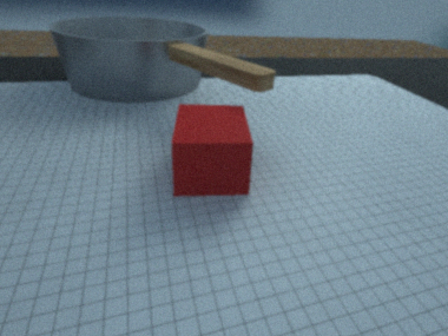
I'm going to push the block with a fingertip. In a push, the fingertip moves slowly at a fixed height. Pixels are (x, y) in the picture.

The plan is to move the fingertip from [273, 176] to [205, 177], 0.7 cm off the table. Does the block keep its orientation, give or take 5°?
No.
